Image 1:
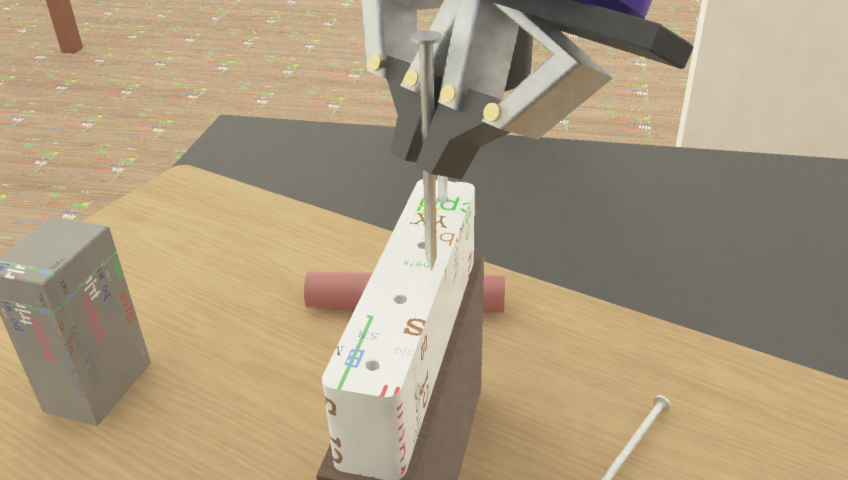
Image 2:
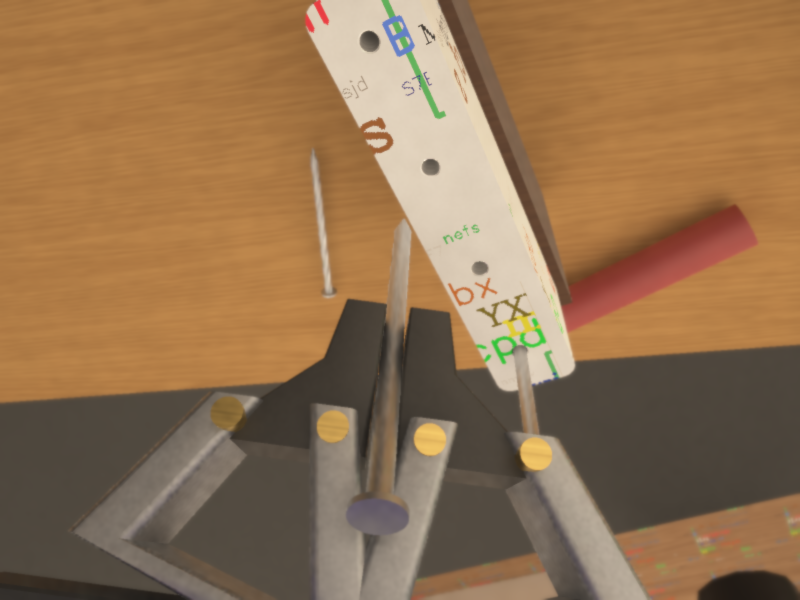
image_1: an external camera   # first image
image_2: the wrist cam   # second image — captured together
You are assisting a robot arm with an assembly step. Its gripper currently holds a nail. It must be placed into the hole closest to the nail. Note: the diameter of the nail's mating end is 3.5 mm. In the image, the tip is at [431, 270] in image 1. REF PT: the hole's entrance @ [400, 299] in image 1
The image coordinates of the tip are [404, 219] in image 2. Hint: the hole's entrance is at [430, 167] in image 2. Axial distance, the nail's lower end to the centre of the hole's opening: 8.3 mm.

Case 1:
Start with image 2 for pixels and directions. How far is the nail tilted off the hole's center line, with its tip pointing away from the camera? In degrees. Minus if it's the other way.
-1.2
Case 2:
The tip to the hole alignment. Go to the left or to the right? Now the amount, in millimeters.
5 mm right
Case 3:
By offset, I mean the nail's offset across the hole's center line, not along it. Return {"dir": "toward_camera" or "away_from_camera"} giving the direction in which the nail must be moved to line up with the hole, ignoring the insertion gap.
{"dir": "toward_camera"}
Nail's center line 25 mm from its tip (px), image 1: [429, 199]
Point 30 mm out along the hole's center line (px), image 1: [396, 217]
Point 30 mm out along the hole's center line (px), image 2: [426, 236]
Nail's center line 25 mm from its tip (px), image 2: [397, 287]
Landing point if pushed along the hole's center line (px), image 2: [406, 202]
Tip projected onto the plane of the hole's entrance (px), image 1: [432, 291]
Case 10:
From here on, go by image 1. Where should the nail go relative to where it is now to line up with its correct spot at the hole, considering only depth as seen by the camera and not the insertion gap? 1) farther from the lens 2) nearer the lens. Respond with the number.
2
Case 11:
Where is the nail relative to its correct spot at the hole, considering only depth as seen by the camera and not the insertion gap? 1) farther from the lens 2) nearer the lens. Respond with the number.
1
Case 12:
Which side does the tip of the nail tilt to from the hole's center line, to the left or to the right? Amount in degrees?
0.1° left
